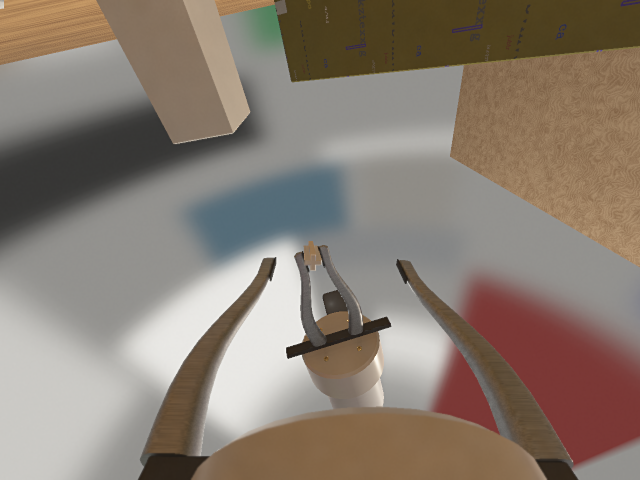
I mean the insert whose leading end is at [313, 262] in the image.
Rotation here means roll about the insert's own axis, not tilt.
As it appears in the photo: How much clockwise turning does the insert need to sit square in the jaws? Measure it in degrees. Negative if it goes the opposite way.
-18
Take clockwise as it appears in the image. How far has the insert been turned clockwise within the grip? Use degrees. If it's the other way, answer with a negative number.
+18
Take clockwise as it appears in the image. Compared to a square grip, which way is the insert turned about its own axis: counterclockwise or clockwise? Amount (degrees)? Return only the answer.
clockwise, 18°
